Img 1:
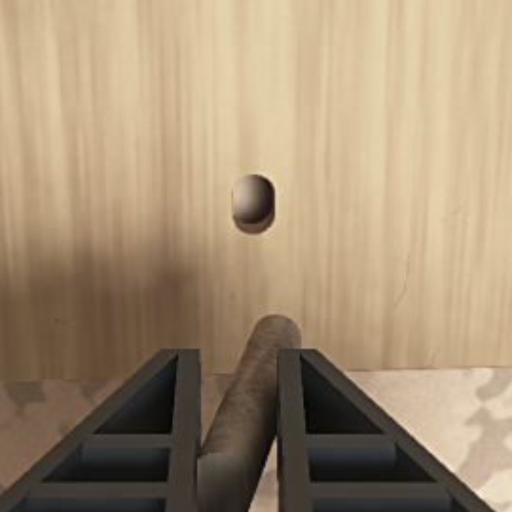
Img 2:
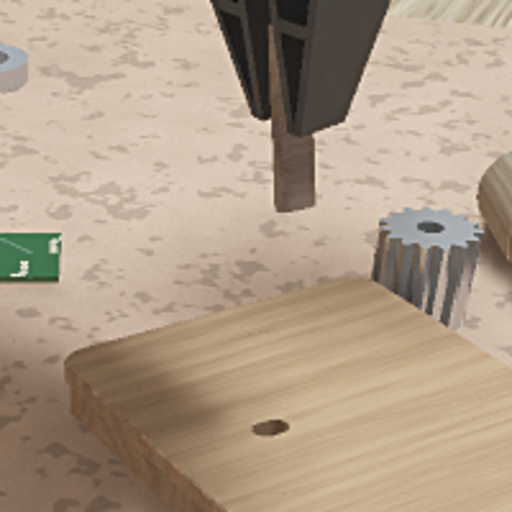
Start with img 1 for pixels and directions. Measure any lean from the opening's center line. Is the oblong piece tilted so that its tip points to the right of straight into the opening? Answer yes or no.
yes

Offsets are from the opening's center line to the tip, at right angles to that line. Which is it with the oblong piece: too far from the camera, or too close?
Too close to the camera, 1 mm.

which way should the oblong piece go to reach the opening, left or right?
right

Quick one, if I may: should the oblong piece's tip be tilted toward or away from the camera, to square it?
Toward
